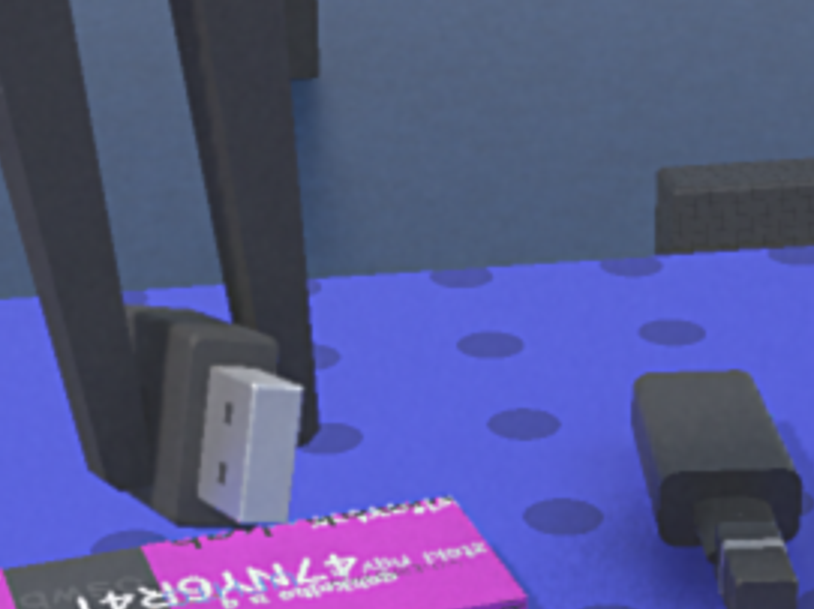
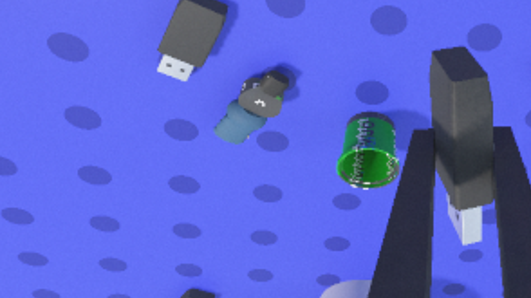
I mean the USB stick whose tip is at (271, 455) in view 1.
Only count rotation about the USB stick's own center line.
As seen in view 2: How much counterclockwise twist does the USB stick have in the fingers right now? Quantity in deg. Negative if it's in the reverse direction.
17
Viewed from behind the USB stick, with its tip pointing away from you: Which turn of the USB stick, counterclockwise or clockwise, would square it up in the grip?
clockwise
